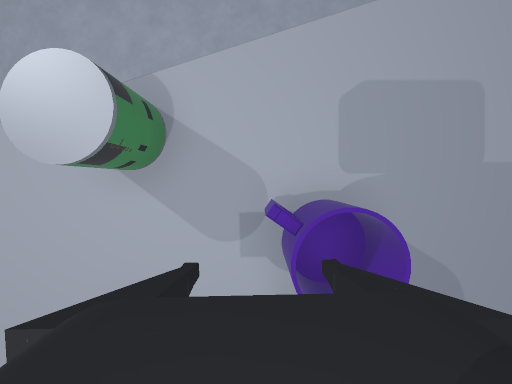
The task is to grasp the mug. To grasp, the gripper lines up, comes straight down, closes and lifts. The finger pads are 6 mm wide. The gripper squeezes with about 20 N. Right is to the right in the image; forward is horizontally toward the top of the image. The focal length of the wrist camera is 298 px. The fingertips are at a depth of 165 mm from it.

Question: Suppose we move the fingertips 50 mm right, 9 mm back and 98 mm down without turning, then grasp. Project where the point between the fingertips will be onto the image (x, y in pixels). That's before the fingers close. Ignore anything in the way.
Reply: (316, 246)

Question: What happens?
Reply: It's held firmly, and lifts cleanly.

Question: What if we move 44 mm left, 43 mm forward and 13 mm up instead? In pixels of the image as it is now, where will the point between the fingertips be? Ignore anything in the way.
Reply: (174, 192)

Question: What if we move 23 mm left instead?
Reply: (219, 268)

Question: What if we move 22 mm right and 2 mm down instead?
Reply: (299, 267)

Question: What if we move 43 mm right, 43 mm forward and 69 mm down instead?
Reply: (315, 188)
